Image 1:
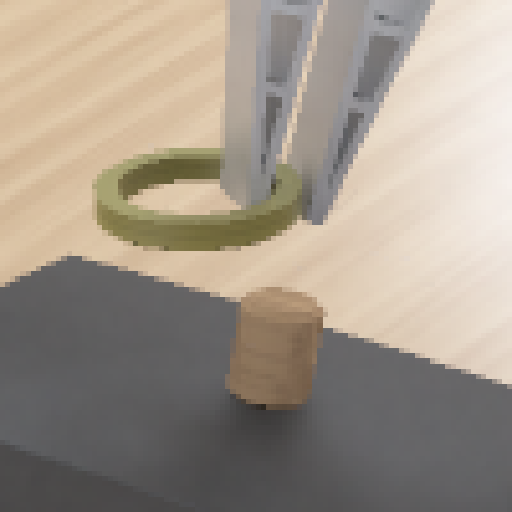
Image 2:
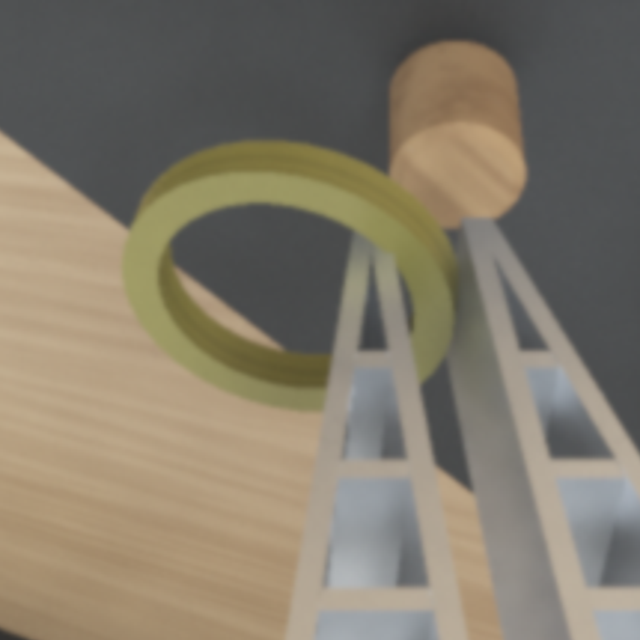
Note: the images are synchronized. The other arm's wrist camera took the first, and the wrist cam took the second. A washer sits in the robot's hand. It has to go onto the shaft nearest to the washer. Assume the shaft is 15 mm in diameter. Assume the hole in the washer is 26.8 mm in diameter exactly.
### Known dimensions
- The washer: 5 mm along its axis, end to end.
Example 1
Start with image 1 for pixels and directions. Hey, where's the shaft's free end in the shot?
(283, 299)

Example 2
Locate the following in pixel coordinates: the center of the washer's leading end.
(197, 210)

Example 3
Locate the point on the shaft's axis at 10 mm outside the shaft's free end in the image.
(292, 246)

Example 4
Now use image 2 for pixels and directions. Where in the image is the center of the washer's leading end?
(293, 267)

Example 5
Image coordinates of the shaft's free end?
(457, 184)

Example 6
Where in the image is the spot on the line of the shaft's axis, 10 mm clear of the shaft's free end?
(460, 242)

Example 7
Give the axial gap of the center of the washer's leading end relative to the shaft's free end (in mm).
16.0 mm

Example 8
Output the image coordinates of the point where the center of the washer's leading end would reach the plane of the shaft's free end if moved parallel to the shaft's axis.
(300, 173)

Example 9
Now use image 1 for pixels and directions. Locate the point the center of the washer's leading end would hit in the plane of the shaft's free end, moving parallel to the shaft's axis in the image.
(186, 297)

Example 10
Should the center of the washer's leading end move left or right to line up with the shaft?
right

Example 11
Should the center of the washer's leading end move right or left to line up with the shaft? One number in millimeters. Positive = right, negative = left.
16.7

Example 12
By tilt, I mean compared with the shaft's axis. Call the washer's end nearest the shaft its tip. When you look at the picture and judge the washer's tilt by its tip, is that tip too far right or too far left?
The tip is too far right.

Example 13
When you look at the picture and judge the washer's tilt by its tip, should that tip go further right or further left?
The tip should go further left.

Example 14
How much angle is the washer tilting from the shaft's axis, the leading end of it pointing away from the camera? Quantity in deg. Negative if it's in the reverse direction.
6.6

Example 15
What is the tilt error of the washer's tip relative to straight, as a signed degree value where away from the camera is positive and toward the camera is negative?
+6.6°

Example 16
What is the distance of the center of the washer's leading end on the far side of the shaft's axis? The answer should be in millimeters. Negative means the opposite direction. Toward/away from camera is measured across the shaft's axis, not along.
-5.2

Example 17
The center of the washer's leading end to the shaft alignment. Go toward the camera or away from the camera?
away

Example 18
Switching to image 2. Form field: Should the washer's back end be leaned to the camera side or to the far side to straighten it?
The back end should be leaned 3.4° to the camera side.

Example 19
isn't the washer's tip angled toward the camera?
yes

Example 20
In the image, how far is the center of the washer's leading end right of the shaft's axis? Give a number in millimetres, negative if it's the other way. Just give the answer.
-17.4

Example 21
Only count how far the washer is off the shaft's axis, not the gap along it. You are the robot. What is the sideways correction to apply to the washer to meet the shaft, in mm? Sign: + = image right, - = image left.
+17.4 mm
